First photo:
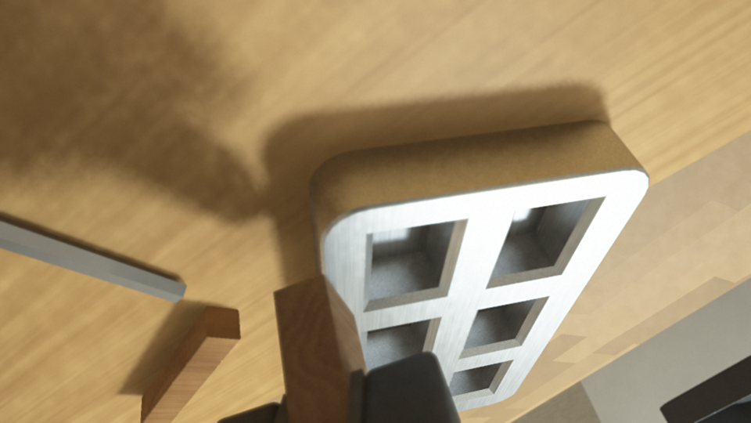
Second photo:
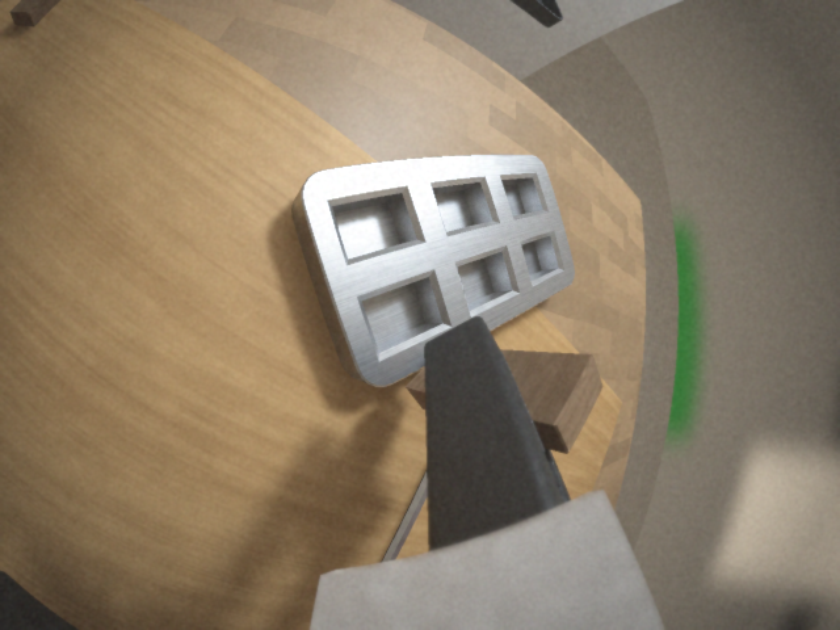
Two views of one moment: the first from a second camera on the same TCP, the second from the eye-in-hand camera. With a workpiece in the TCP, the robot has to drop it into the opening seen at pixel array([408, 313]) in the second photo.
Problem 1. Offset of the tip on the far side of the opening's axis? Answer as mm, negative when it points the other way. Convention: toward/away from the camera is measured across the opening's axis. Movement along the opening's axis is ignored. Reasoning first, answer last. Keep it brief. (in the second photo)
The second photo: tip at (432, 377), opening at (408, 313)
The first photo: tip at (316, 302), opening at (411, 269)
Let g be the gap along the axis, d the offset away from the second photo's camera, and s the offset downward in the second photo
s ≈ 20.3 mm
In the second photo it looks 6.9 mm out along the axis: 0.51 g + 0.85 d - 0.16 s = 6.9
In the first photo it looks 0.4 mm out along the axis: 0.85 g + 0.38 d - 0.36 s = 0.4
Solving: g = 5.1 mm, d = 8.9 mm
Final answer: +8.9
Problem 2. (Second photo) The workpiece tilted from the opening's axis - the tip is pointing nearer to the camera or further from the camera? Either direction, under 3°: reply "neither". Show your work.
If it were straight, the workpiece would be seen about 36° from end-on
It's seen about 37° from end-on
Its rear end leans 37 - 36 = 1° further from the camera, so its tip points nearer to the camera
Final answer: neither
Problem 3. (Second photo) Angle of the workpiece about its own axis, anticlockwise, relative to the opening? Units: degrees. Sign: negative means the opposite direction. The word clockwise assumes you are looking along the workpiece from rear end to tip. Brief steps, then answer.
Across its tip, its midline runs from (414, 397) to (450, 357)
Matched to the opening, that would run from (410, 389) to (453, 365)
So it's rolled about 18° anticlockwise
Final answer: +18
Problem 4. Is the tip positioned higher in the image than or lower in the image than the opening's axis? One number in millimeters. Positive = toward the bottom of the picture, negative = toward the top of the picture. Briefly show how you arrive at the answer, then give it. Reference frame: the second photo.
Tip at (432, 377), opening at (408, 313)
Gap along the axis ≈ 4.9 mm
Pushed straight in, it lands at (424, 375)
Its miss has a component of 60.3 px toward the bottom of the picture
Scale that way ≈ 2.96 px/mm
Offset = 60.3 / 2.96 = 20.4 mm
Final answer: +20.4
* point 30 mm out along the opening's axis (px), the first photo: (455, 400)
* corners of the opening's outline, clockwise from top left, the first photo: (375, 238), (459, 224), (441, 294), (371, 307)
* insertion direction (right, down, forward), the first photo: [-0.23, -0.74, 0.63]
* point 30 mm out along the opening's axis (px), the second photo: (467, 309)
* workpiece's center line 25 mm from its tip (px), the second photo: (486, 387)
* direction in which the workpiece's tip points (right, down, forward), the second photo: [-0.56, 0.03, 0.83]
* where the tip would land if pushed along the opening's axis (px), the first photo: (312, 283)
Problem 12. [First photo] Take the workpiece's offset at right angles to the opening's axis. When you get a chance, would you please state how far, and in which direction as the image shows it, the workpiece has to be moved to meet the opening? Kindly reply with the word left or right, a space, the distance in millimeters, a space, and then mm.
right 21.7 mm
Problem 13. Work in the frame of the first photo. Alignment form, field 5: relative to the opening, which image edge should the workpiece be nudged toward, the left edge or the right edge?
Right edge
